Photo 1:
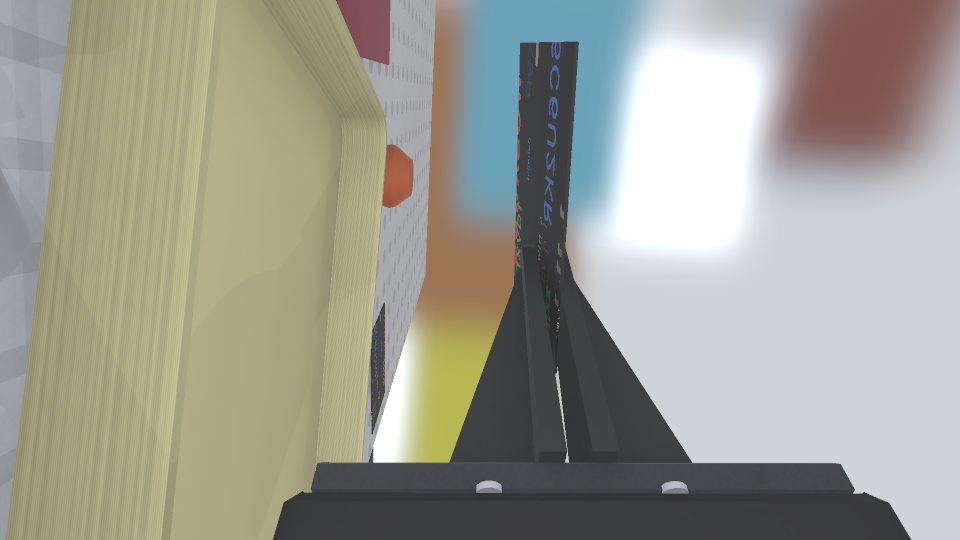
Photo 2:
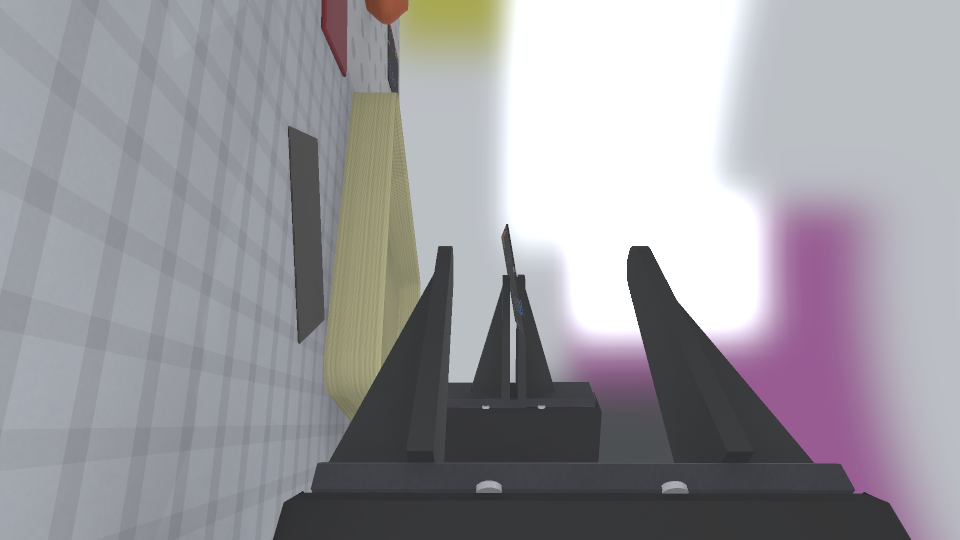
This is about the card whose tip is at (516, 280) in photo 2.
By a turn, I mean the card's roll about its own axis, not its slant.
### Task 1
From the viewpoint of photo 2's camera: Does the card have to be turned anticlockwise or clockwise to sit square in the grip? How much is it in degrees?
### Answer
8.9° clockwise
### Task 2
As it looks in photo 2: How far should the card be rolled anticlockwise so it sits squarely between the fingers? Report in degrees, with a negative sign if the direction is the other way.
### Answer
-8.9
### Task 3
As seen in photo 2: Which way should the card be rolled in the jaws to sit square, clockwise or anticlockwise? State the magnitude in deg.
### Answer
8.9° clockwise
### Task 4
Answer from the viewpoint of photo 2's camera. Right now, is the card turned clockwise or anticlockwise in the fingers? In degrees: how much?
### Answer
8.9° anticlockwise
